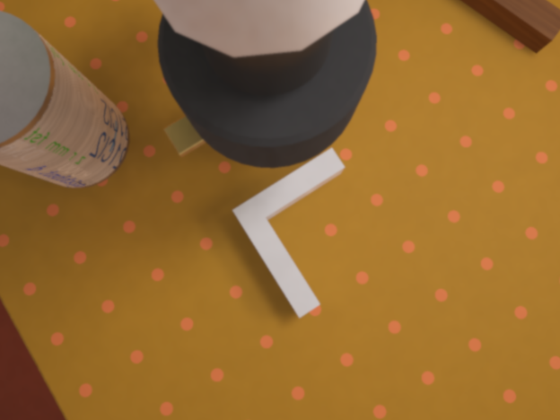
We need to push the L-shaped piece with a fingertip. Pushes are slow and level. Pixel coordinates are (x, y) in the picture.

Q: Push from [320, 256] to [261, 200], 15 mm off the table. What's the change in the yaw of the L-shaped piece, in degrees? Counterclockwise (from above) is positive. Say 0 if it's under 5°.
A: 0
